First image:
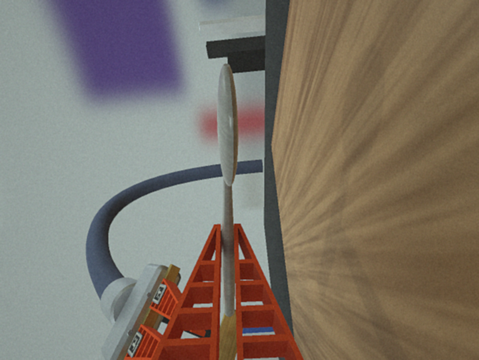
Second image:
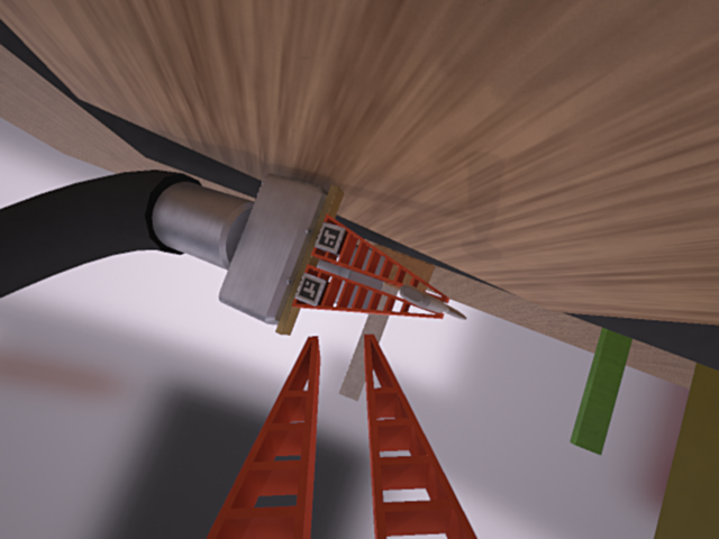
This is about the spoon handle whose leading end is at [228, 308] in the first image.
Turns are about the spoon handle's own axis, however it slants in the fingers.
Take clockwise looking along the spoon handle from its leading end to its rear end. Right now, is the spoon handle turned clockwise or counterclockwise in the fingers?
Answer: clockwise
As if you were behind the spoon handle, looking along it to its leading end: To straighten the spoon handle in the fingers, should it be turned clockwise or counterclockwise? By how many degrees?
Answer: 8.0 degrees clockwise
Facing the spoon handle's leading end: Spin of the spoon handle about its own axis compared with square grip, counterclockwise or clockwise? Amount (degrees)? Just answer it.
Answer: 8.0 degrees clockwise
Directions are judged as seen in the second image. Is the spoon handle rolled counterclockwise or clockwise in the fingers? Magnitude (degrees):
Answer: 8.0 degrees clockwise
